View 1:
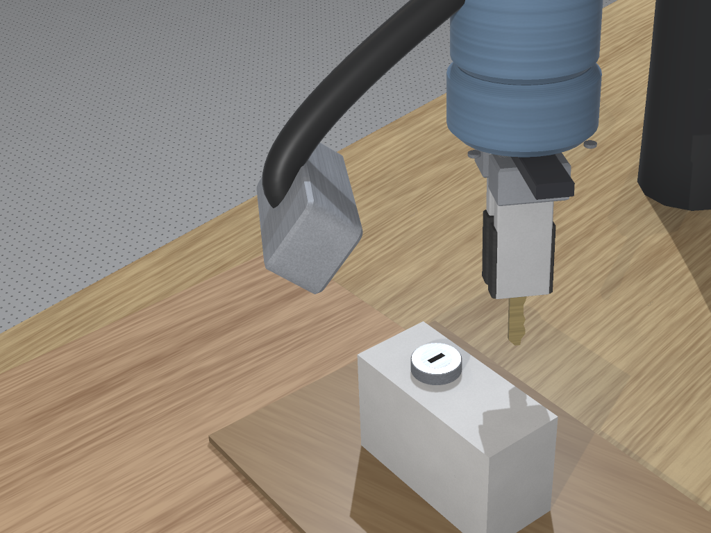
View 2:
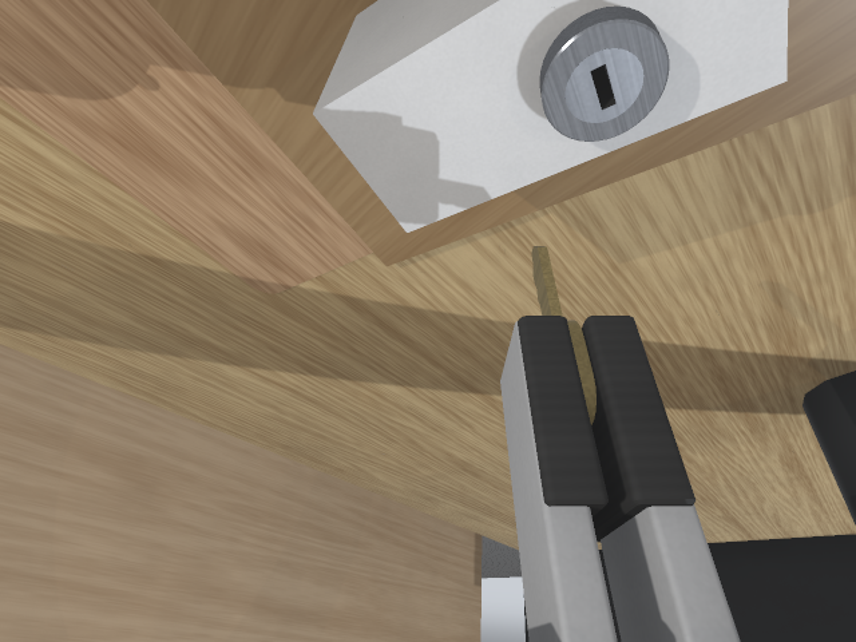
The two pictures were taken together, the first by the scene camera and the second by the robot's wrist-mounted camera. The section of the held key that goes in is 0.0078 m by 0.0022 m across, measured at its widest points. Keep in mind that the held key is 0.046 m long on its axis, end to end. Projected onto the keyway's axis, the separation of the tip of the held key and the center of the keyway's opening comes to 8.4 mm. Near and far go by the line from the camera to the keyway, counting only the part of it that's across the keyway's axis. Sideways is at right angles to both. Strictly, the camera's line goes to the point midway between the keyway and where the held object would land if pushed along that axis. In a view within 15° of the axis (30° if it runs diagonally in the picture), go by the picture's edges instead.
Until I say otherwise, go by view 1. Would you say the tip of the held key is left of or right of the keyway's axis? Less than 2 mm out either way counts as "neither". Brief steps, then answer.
Leading end at x=516, y=343, keyway at x=436, y=358
Gap along the axis ≈ 8.4 mm
Pushed straight in, it lands at x=516, y=359
Its miss has a component of 79.8 px right
Scale that way ≈ 2.3 px/mm
Offset = 79.8 / 2.3 = 34.7 mm
So: Right
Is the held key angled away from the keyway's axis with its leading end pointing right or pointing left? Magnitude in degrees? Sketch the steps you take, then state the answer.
Leading end at x=516, y=343
20 mm back along its center line: x=518, y=304
If it were straight, that would be at x=518, y=306
The difference has a component of 0.6 px left
At about 2.39 px/mm, that's 0.6 / 2.39 = 0.3 mm
Its tail end leans asin(0.3 / 20) = 1° that way, so its leading end points right
So: 1° right
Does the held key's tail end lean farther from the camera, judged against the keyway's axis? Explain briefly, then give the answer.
If it were straight, the held key would be seen about 52° from end-on
It's seen about 57° from end-on
Its tail end leans 57 - 52 = 5° farther from the camera, so its leading end points closer to the camera
So: Yes
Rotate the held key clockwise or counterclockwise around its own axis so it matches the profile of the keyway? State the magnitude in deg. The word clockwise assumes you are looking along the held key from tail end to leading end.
30° counterclockwise
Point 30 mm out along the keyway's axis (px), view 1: x=436, y=302
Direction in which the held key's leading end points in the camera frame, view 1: [0.04, 0.87, 0.49]
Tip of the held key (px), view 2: x=537, y=249
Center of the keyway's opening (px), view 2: x=603, y=87
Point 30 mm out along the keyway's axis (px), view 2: x=633, y=187
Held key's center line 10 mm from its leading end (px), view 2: x=543, y=281
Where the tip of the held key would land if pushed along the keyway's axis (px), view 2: x=534, y=225
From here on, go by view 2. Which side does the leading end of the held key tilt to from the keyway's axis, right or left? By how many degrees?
4° left
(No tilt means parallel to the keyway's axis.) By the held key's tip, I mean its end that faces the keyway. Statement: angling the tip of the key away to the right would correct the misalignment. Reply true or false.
true
